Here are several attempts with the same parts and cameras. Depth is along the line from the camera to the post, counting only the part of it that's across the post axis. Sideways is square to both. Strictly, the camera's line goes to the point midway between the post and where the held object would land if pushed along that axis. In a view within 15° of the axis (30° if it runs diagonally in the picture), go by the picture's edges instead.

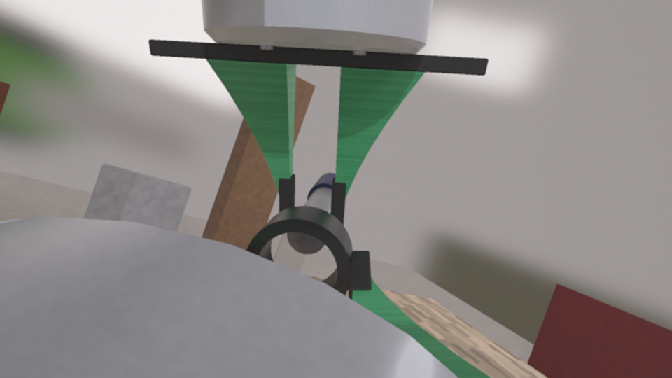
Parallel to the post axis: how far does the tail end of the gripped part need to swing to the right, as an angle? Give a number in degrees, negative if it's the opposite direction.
-0.1

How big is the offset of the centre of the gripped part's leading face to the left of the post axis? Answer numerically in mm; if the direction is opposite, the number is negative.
-2

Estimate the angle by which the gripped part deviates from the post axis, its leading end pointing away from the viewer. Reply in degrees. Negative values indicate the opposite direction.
-0.1
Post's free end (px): (306, 235)

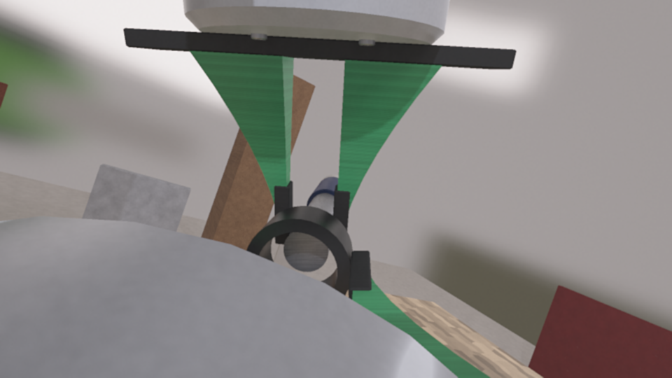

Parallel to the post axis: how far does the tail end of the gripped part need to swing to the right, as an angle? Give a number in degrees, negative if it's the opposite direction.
0.0

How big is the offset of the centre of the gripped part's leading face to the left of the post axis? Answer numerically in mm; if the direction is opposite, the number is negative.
0

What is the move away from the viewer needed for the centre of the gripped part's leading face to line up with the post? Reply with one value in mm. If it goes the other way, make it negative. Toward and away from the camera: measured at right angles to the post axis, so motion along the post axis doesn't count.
0

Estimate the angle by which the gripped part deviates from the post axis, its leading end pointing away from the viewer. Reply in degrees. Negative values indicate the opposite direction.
0.0
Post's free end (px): (305, 250)

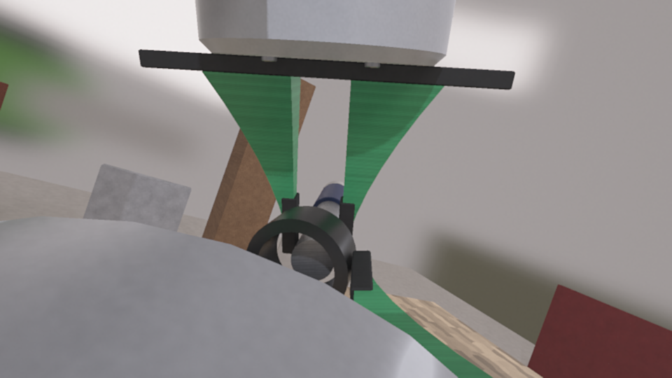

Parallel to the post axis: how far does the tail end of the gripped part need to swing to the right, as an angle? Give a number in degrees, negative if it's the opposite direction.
7.7

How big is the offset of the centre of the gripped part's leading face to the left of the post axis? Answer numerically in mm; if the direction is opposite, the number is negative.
2

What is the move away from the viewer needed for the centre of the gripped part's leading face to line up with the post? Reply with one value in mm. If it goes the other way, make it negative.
6

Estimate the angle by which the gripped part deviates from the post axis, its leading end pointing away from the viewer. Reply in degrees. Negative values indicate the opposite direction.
-3.0
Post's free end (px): (312, 260)

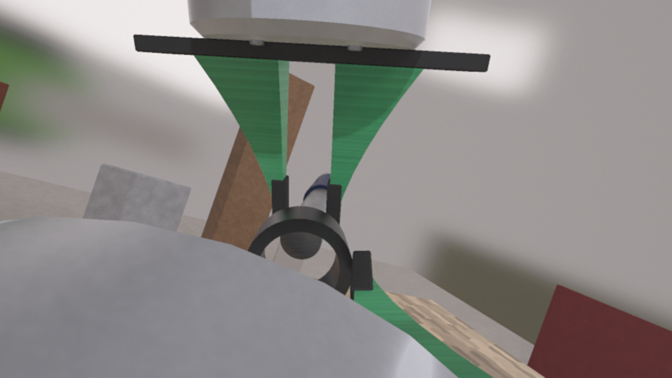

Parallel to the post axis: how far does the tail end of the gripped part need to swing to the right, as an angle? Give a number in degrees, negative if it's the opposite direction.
-7.9

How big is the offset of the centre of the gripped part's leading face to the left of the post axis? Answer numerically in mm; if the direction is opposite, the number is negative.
-2

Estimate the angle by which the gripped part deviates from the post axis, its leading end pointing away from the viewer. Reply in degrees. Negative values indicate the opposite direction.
4.5
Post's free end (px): (300, 239)

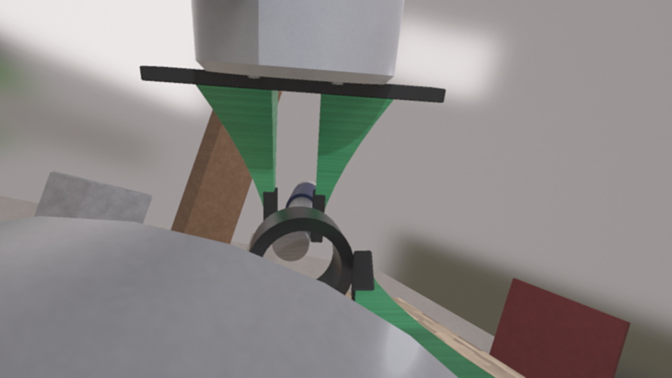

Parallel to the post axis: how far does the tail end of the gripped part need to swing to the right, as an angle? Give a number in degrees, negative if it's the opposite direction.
-8.6

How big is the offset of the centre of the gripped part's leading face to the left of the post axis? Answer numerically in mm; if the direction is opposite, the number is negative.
-4

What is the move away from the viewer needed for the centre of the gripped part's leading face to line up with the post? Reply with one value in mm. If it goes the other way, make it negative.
9

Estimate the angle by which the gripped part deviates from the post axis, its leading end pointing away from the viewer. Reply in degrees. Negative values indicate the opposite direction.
3.6
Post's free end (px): (290, 244)

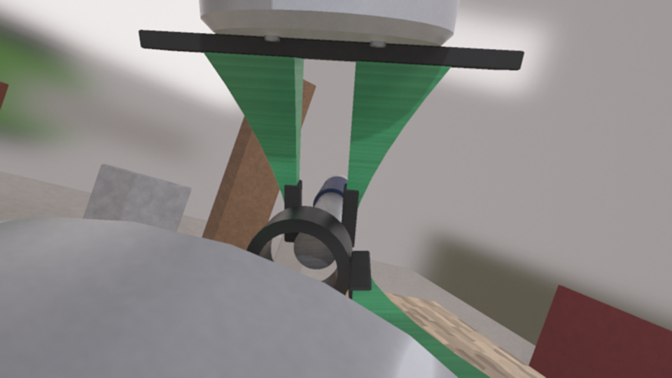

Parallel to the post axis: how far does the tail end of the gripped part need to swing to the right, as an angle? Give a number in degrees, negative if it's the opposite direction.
0.0

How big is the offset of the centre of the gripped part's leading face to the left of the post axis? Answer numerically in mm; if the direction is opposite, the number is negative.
3

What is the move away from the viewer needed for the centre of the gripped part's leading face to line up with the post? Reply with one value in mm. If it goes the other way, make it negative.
-1

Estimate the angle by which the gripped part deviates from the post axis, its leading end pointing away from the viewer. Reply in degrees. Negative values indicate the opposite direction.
0.0
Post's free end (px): (315, 248)

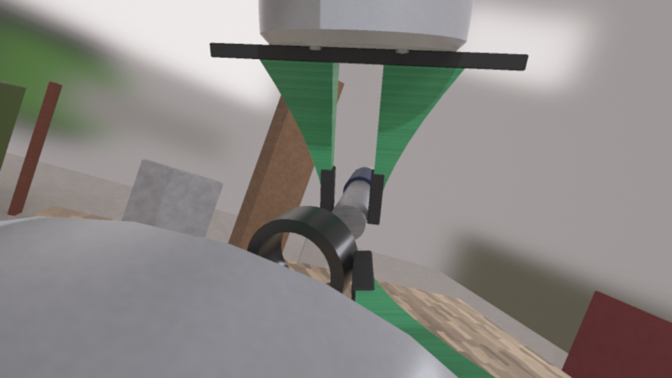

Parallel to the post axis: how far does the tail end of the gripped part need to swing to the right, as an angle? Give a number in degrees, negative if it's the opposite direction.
8.7

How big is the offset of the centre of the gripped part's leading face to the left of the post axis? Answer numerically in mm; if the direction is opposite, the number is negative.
7

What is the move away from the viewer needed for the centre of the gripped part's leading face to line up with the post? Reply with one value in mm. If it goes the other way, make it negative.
-6

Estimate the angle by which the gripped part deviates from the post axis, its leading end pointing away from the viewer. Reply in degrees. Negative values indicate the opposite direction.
-5.2
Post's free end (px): (346, 223)

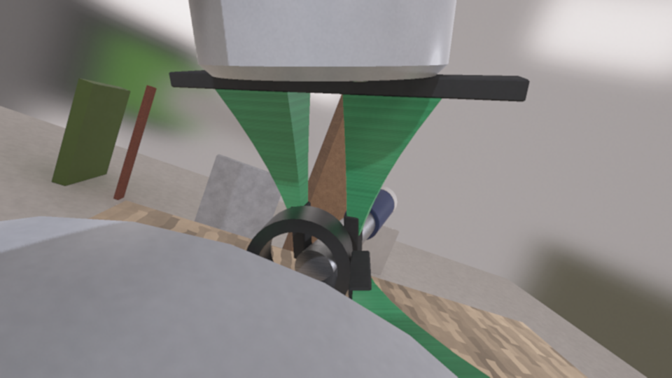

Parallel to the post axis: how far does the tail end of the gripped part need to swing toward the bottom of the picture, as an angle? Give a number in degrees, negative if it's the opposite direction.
-11.3

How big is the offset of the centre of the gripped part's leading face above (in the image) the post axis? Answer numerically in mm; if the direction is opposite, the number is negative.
8

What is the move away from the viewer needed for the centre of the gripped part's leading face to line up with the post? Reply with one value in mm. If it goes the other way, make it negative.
7

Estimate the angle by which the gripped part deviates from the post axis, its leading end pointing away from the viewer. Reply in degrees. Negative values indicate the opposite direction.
12.6
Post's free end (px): (313, 270)
